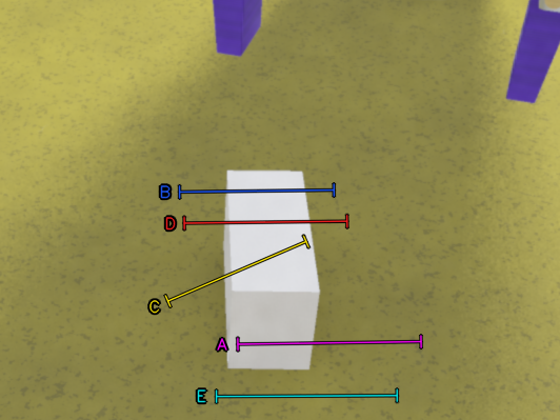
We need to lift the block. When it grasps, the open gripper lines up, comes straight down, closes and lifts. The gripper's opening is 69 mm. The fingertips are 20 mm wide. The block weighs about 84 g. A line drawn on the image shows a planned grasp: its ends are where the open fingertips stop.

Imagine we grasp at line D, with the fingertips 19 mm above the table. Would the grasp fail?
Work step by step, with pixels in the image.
Open fingertips: (184, 223) and (347, 221)
Way in: clear.
The fingers overlap it by 21 mm from their tips.
Width at the pads: 31 mm
Once gripped, the pads press on it head-on.
Weight: about 84 g
Center of mass: (266, 265), 32 mm horizontally from the middle of where it's gripped
The pads can hold that.
Answer: No.
